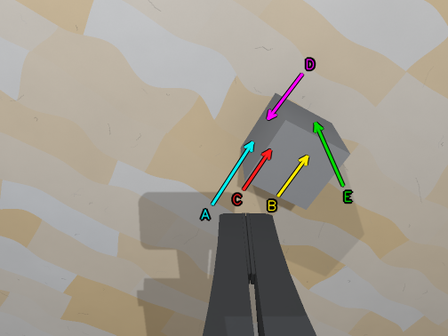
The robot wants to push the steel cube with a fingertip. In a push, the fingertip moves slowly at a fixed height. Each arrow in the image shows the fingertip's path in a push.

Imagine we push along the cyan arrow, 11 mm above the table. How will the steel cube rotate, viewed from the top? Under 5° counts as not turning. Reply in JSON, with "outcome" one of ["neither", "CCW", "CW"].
{"outcome": "CW"}
